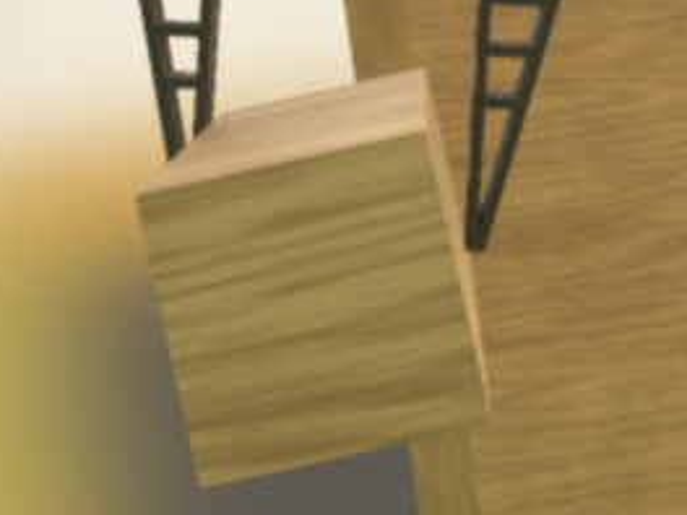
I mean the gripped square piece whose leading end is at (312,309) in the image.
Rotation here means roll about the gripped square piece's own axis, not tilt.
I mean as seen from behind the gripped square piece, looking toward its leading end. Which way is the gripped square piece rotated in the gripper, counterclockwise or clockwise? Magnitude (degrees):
Clockwise, 16 degrees
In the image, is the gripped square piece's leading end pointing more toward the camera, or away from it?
Toward
